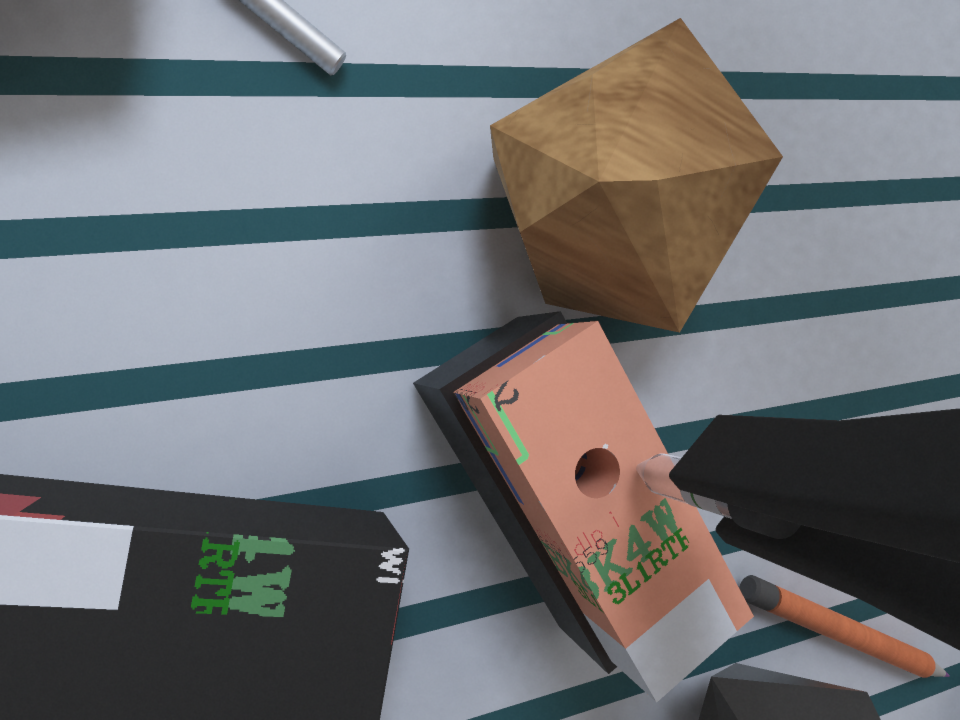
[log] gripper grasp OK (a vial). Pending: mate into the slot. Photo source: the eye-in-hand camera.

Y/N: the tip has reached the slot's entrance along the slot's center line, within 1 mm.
Yes
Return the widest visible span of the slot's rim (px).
51 px
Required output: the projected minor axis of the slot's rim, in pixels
44 px
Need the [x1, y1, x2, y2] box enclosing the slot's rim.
[575, 447, 619, 498]
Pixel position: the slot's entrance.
(597, 473)
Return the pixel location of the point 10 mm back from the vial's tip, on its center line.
(667, 475)
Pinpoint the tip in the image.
(640, 468)
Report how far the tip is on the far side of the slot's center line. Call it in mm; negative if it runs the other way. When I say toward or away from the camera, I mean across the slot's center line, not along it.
10
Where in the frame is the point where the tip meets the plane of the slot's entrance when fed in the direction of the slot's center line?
(639, 468)
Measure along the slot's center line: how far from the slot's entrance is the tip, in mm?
0 mm
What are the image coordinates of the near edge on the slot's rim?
(576, 465)
